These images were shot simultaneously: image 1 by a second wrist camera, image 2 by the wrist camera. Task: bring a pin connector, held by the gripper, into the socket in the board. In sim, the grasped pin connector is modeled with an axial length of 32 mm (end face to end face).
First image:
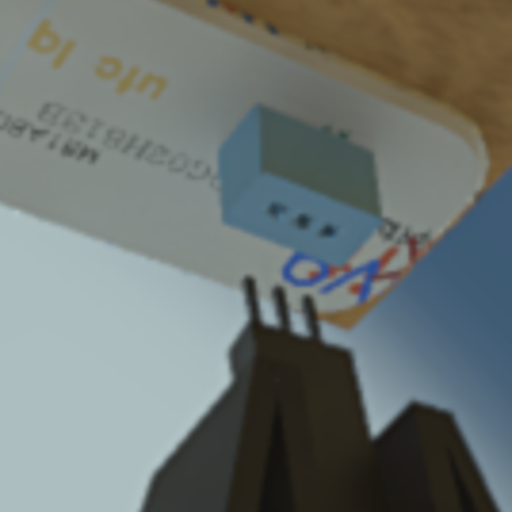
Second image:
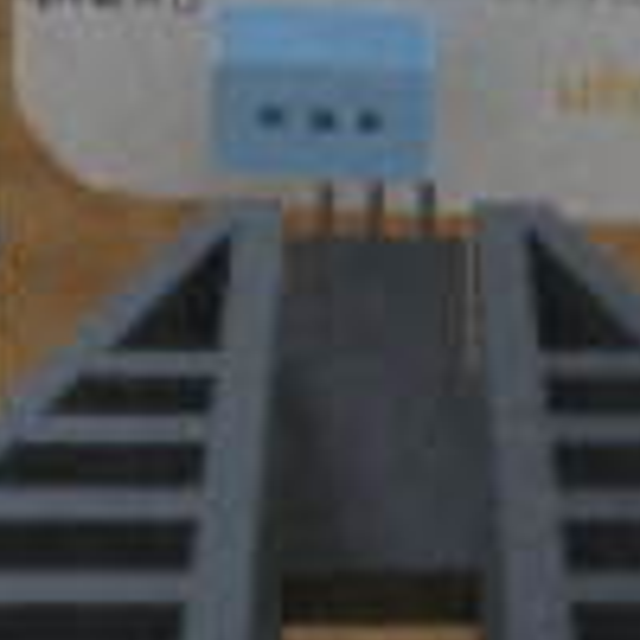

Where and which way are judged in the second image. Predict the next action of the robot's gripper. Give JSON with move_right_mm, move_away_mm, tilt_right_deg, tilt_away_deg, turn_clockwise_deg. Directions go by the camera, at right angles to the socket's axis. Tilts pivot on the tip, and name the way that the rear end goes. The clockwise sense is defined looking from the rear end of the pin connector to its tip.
{"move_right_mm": -2.9, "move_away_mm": 0.0, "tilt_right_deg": -1, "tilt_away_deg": -8, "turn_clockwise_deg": 4}
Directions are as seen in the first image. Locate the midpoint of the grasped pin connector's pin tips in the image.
(277, 289)
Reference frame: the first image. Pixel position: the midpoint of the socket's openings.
(303, 221)
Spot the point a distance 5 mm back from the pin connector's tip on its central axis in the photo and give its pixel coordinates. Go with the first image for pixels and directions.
(286, 333)
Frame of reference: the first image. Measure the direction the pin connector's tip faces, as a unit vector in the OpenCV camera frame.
[-0.16, -0.72, 0.68]
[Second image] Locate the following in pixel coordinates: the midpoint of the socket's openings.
(320, 122)
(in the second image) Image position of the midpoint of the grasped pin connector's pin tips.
(376, 188)
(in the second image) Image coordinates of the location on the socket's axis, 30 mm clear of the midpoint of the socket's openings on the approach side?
(312, 394)
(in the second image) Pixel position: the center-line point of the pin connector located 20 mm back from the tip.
(379, 429)
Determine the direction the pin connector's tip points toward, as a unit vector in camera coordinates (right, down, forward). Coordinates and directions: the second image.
[-0.01, -0.61, 0.79]
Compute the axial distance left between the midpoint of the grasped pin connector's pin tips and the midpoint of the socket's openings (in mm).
8
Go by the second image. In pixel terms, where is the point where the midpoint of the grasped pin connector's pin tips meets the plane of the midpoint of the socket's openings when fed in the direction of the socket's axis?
(376, 122)
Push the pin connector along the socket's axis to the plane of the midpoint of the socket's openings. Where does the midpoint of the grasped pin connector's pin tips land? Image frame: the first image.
(270, 210)
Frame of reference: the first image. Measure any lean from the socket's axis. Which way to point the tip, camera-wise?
Toward the camera.
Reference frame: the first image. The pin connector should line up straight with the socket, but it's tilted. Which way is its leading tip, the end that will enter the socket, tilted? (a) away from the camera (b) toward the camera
a
